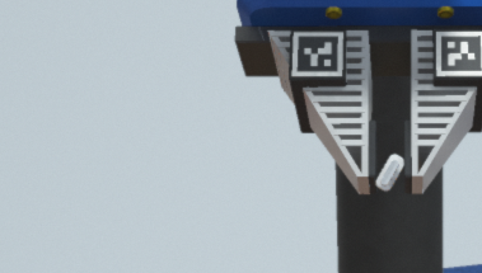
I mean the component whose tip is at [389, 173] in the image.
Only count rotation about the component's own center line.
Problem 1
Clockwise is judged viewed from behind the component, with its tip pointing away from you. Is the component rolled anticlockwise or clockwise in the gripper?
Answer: anticlockwise
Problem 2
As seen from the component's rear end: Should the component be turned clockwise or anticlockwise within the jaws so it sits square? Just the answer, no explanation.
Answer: clockwise
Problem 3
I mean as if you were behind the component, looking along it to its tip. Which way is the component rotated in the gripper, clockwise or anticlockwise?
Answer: anticlockwise
